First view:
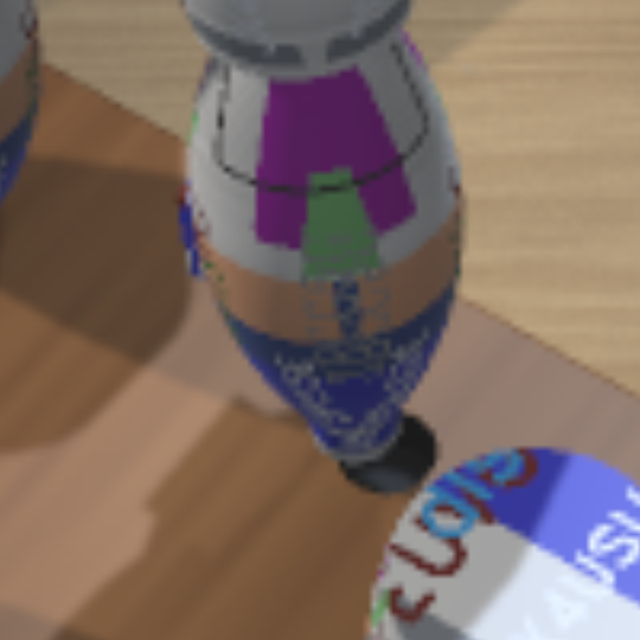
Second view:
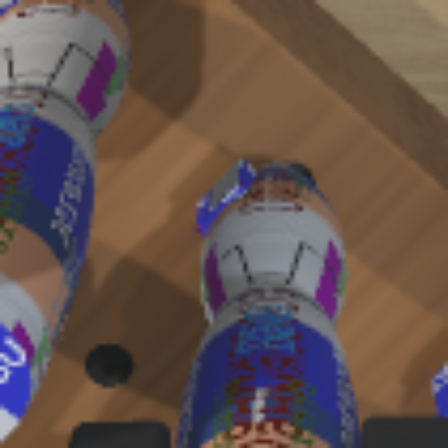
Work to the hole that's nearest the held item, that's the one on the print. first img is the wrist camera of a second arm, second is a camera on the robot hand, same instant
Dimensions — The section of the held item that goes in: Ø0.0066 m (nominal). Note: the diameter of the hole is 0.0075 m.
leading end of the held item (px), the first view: (356, 430)
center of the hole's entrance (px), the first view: (387, 451)
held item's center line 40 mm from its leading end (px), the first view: (306, 43)
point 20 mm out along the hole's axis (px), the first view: (375, 297)
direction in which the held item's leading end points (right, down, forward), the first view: [0.05, 0.68, 0.73]
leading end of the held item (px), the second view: (276, 183)
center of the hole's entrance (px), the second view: (290, 184)
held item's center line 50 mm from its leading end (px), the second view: (270, 376)
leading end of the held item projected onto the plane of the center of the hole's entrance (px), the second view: (276, 177)
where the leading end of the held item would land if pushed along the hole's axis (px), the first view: (357, 442)

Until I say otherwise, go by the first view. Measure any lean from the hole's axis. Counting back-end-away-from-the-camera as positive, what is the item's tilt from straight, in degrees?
7 degrees

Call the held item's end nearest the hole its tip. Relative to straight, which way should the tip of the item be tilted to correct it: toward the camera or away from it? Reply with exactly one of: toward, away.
away

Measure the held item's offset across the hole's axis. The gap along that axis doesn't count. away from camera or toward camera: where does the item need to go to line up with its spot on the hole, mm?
toward camera, 1 mm

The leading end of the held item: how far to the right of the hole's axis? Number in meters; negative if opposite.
-0.002

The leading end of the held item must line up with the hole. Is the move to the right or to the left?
right

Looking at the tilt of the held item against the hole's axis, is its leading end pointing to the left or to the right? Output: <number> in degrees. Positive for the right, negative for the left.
1

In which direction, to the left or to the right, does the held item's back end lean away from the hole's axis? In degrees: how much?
left, 1°

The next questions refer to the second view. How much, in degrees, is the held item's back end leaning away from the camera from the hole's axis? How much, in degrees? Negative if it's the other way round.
-8

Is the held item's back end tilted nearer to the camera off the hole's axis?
yes

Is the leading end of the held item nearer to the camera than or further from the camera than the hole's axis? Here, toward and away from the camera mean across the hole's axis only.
nearer

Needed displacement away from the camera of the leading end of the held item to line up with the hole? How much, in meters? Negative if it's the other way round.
0.001
